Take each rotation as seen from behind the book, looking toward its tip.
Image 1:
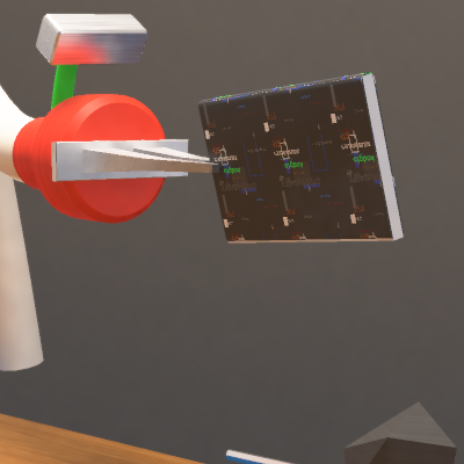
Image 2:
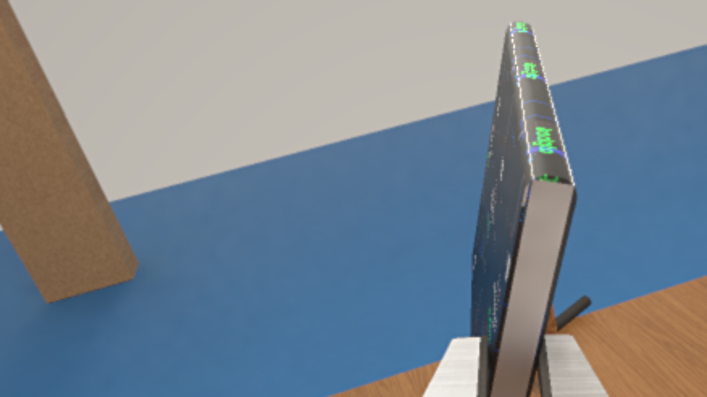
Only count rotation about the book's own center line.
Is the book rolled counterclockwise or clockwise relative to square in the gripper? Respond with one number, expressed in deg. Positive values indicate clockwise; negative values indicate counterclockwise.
11
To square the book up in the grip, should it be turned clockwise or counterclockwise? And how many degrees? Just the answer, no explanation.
Counterclockwise, 11°
